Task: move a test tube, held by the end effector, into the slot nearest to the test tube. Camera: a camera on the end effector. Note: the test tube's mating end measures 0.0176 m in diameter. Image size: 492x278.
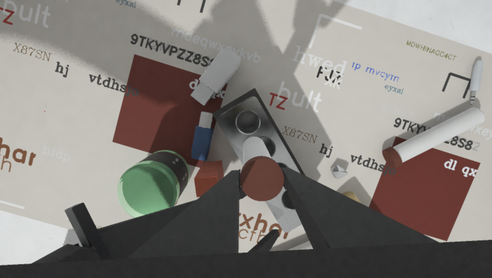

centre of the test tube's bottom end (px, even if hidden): (253, 147)
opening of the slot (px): (263, 148)
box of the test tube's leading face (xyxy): [244, 137, 263, 156]
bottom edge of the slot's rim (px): (263, 159)
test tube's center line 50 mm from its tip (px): (257, 160)
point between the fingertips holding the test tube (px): (260, 174)
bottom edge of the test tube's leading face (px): (253, 156)
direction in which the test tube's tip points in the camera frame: [-0.01, -0.14, 0.99]
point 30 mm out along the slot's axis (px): (266, 155)

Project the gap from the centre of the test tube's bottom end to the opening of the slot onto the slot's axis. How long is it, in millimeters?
Can't tell exactly when looking along the axis: about 0 to 19 mm. A look from the side would help.
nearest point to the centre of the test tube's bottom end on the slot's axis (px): (263, 148)
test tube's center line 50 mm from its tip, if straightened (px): (257, 160)
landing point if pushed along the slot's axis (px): (253, 147)
